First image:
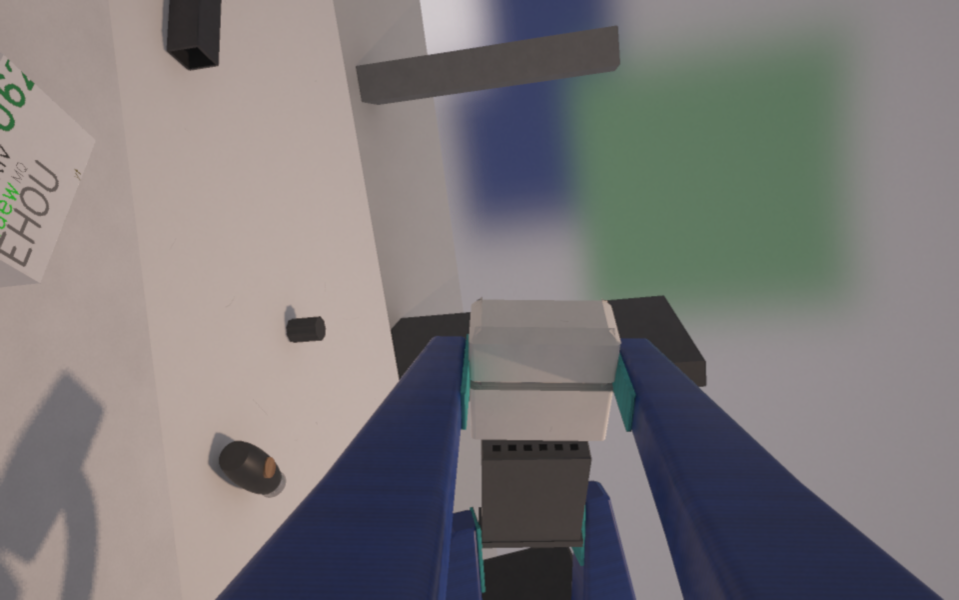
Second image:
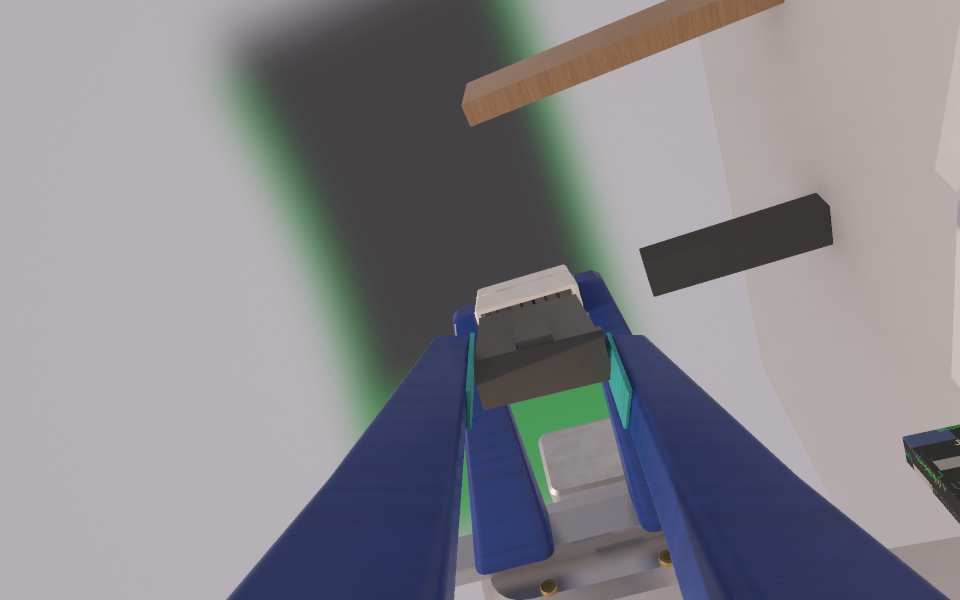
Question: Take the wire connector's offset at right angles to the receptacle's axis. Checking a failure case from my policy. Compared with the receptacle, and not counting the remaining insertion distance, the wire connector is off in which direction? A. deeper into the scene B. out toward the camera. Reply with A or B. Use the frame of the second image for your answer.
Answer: B

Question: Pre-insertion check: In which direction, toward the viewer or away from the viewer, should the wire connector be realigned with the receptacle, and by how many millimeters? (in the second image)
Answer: Away from the viewer, 1.2 mm

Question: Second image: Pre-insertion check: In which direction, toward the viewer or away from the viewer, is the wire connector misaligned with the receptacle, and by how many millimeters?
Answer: Toward the viewer, 1.2 mm

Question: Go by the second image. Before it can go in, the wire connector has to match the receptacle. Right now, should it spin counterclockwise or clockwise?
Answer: counterclockwise

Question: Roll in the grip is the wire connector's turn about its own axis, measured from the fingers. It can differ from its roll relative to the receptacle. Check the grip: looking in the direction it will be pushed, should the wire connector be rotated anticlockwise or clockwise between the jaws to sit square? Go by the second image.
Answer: It should be rotated clockwise between the jaws.

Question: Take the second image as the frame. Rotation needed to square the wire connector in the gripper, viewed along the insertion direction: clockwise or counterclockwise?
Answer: Clockwise
